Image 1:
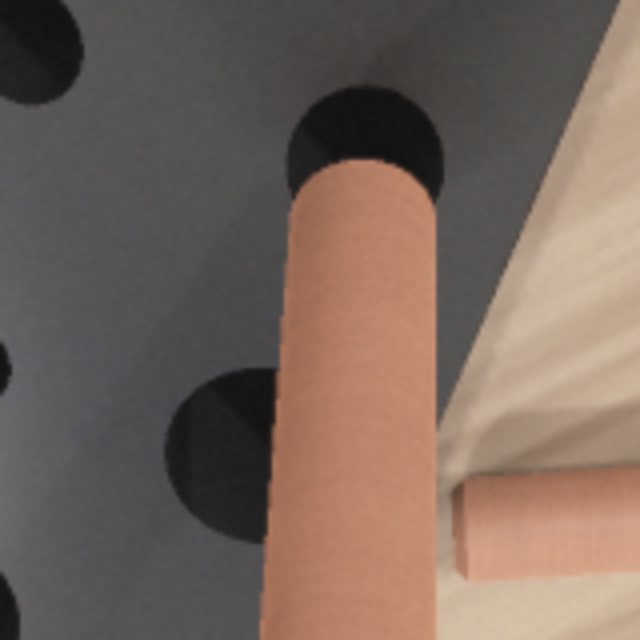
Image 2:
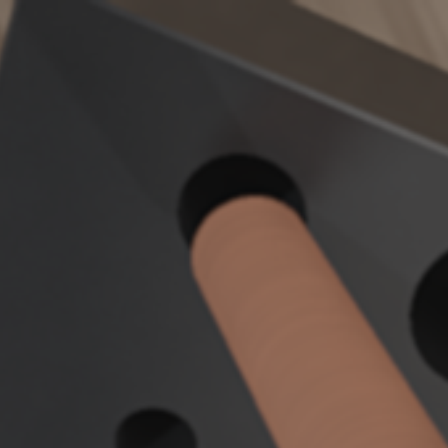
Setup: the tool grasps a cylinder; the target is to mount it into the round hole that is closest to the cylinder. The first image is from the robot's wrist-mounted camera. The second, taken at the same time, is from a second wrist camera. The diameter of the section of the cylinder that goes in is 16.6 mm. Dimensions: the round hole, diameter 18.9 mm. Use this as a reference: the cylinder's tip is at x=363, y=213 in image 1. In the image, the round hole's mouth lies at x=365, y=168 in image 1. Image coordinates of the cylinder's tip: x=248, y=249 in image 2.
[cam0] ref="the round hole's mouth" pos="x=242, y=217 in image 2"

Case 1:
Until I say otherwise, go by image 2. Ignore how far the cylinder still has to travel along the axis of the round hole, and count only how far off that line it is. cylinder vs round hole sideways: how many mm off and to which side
1 mm, right

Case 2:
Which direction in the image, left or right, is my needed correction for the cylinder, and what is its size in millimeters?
Left, 1 mm

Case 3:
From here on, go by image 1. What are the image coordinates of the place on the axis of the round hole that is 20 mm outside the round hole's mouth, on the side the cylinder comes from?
x=364, y=235

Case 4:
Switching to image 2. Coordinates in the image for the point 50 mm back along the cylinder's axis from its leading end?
x=351, y=431

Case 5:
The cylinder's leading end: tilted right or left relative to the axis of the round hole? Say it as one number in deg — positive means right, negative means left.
-15

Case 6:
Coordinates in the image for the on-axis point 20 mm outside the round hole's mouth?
x=238, y=274

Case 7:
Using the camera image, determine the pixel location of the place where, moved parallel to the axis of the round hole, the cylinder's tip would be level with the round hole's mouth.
x=250, y=218

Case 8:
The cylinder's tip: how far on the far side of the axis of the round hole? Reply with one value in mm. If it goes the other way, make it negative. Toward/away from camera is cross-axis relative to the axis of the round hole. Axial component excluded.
0

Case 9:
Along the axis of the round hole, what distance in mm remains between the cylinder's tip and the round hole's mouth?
11 mm

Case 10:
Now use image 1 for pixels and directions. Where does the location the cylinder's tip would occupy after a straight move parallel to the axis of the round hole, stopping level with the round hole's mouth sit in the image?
x=363, y=177

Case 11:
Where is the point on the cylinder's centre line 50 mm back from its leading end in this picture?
x=351, y=538

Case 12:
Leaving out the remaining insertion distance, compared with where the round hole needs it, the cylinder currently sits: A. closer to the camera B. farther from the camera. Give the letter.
B

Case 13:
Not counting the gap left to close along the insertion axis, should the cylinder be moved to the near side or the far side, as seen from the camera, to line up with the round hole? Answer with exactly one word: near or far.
near
